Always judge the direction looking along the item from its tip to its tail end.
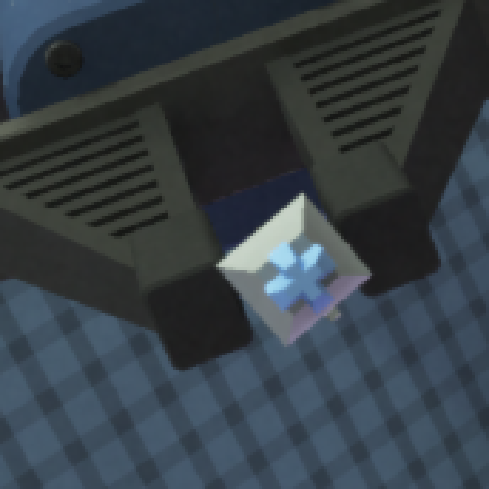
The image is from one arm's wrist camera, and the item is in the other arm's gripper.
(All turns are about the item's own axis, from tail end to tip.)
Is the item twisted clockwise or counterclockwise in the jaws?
Counterclockwise
